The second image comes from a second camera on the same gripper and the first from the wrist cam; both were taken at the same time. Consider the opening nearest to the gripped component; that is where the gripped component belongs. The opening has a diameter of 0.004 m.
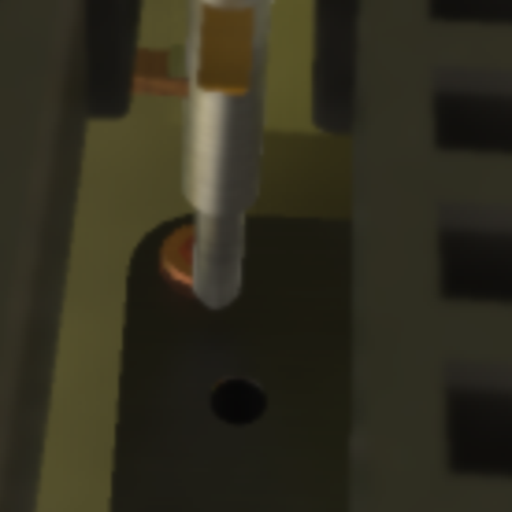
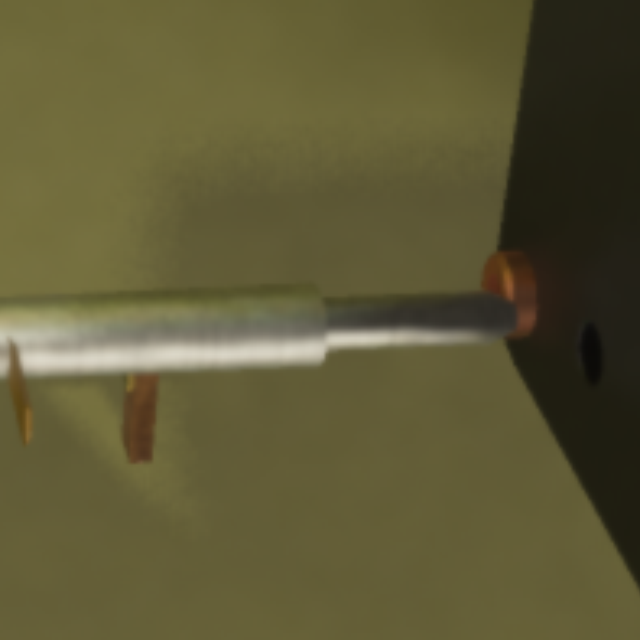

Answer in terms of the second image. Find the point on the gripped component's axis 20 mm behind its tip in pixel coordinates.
[203, 329]
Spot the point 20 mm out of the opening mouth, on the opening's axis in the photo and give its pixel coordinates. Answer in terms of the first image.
[244, 209]
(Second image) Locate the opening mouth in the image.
[589, 353]
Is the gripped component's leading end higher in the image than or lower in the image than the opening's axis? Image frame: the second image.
higher
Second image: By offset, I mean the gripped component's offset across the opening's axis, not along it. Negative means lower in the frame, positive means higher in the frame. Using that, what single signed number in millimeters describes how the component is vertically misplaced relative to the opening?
+2.6 mm
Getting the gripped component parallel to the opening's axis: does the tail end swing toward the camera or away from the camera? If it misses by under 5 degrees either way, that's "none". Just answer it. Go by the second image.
none
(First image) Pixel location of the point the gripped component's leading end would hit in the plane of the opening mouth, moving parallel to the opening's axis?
[215, 317]
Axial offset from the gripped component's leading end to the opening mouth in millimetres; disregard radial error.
2.2 mm
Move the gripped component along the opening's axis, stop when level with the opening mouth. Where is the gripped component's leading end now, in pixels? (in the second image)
[547, 314]
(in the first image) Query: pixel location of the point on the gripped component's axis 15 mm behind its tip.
[222, 163]
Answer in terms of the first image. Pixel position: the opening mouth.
[238, 400]
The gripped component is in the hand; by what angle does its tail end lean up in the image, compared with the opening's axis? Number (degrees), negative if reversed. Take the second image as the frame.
-1
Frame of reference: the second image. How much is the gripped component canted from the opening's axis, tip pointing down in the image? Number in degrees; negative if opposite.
-1
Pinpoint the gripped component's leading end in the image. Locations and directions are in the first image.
[215, 297]
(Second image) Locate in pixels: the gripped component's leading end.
[512, 315]
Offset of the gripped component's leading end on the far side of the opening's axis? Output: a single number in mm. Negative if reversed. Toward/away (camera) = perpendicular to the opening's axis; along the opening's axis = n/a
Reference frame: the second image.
7.1
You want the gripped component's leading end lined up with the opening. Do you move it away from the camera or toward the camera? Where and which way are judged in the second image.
toward
